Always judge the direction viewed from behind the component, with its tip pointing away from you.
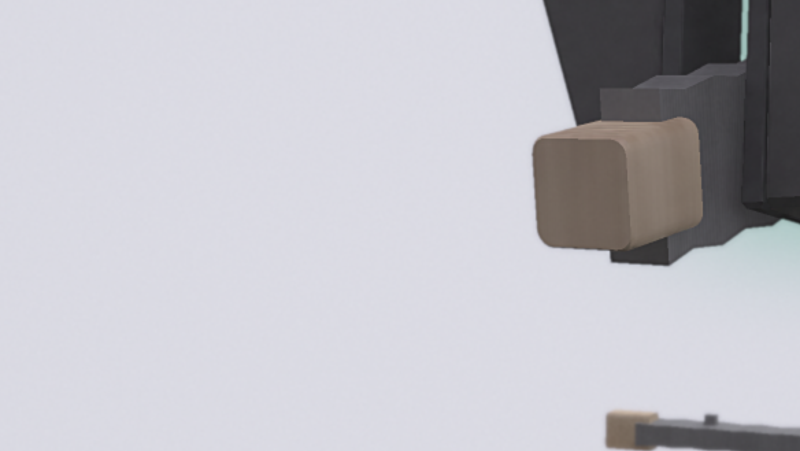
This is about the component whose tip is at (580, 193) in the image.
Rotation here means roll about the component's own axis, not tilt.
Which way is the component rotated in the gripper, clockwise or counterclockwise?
counterclockwise
